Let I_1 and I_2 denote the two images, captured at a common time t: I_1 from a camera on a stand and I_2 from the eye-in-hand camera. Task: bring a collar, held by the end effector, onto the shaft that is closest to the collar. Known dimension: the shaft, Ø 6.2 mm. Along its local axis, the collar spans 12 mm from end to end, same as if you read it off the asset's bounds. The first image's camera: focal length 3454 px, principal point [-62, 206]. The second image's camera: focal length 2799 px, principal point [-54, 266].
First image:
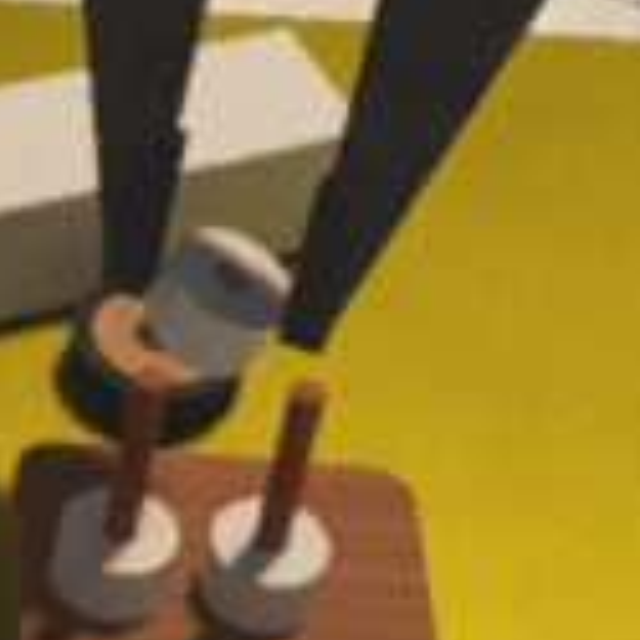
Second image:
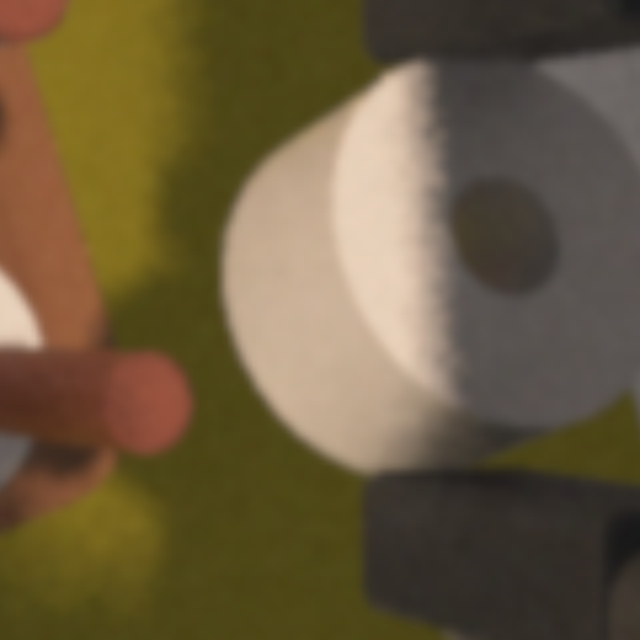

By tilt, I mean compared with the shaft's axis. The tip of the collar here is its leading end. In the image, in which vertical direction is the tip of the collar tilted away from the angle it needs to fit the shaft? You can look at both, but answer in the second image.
Down
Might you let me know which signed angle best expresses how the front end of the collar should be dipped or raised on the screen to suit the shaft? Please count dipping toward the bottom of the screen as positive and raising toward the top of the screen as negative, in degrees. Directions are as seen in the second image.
-17°
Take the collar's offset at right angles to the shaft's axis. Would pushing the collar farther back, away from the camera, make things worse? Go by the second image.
Yes
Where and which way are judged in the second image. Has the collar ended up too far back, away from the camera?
Yes
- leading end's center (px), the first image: [199, 326]
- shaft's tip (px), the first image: [152, 377]
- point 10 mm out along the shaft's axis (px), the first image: [161, 333]
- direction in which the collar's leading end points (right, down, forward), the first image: [-0.39, 0.64, 0.66]
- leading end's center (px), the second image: [384, 300]
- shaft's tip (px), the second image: [152, 403]
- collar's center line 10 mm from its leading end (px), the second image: [482, 247]
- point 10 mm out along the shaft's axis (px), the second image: [233, 411]
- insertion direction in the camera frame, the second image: [-0.41, 0.00, 0.91]
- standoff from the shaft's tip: 18 mm
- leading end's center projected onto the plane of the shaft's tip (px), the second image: [222, 297]
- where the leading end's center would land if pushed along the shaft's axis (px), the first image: [181, 408]
